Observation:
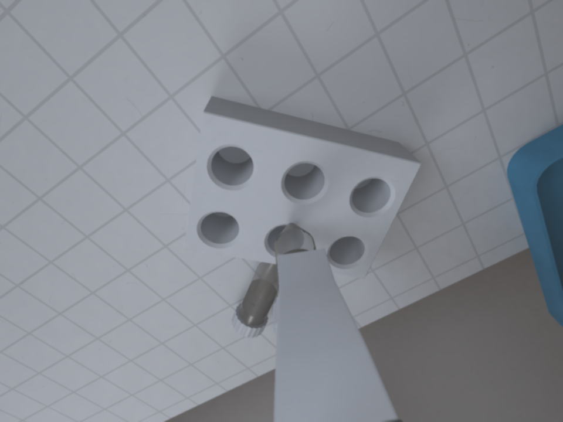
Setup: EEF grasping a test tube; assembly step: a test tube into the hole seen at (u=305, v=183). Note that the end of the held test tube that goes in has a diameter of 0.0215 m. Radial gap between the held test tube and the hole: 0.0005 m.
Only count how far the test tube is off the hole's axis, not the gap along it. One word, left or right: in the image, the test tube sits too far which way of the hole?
left
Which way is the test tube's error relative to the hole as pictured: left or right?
Left
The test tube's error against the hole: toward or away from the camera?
Away
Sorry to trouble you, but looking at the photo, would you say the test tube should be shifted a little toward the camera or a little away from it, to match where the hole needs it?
toward
